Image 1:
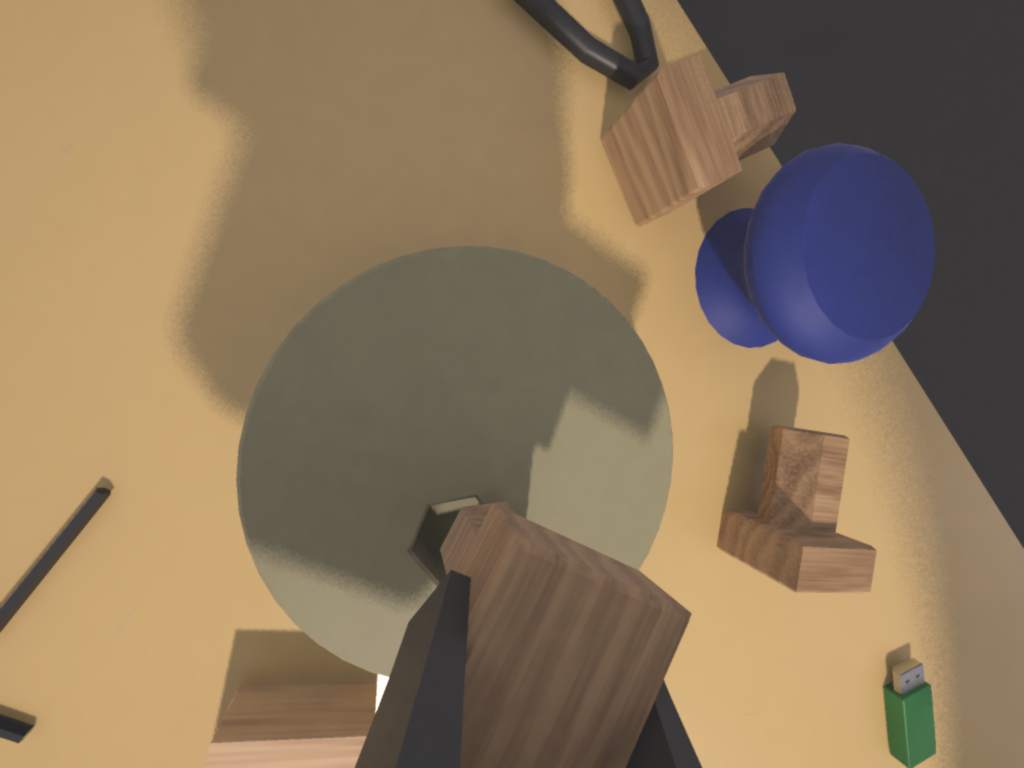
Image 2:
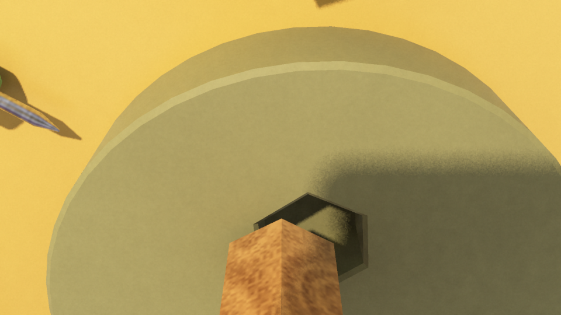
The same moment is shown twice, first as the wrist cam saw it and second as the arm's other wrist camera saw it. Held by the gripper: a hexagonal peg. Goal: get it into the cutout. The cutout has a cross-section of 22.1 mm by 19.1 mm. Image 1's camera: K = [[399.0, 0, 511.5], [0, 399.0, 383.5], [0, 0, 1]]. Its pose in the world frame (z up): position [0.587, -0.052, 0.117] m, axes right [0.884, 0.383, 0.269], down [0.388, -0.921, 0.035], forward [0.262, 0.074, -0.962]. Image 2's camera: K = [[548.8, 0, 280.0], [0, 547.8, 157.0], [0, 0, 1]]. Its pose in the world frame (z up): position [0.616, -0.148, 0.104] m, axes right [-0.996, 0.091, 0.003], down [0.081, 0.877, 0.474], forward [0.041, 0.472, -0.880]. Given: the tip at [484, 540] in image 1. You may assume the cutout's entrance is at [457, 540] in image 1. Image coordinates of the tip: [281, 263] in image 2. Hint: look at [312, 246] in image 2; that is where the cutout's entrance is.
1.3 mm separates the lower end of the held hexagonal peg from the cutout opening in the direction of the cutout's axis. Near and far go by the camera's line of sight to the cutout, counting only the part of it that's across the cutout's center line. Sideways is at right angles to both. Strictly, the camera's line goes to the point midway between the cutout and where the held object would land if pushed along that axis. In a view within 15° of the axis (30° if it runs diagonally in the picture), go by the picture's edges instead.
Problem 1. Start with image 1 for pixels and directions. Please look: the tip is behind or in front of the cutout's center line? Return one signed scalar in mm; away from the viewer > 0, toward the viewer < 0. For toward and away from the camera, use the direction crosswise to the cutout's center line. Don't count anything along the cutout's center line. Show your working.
Image 1: tip at [484, 540], cutout at [457, 540]
Image 2: tip at [281, 263], cutout at [312, 246]
Let g be the gap along the axis, d the offset away from image 1's camera, and s the offset to the right in image 1
s ≈ 5.9 mm
In image 1 it looks 2.5 mm out along the axis: 0.41 g + 0.91 d - 0.06 s = 2.5
In image 2 it looks 2.6 mm out along the axis: 0.61 g - 0.57 d + 0.55 s = 2.6
Solving: g = 1.3 mm, d = 2.5 mm
=> 2.5
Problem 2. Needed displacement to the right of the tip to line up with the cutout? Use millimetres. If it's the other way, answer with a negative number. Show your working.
Tip at [484, 540], cutout at [457, 540]
Gap along the axis ≈ 1.3 mm
Pushed straight in, it lands at [483, 538]
Its miss has a component of 24.7 px to the right
Scale that way ≈ 4.21 px/mm
Offset = 24.7 / 4.21 = 5.9 mm
=> -5.9
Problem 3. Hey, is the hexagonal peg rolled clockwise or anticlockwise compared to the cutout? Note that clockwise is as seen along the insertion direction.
Clockwise
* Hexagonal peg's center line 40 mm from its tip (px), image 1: [542, 650]
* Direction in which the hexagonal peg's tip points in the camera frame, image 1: [-0.28, -0.03, 0.96]
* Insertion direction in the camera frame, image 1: [-0.27, -0.03, 0.96]
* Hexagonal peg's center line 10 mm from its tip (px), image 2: [281, 301]
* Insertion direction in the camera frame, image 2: [0.00, -0.47, 0.88]
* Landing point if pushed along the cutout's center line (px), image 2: [281, 258]
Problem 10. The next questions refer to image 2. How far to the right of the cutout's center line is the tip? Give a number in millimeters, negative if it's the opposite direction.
-5.9
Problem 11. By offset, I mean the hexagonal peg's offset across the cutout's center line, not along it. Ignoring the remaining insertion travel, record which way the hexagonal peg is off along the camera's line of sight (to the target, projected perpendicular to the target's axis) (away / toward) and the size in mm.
Away, 2.6 mm
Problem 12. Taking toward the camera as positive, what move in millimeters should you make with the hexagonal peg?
2.6 mm
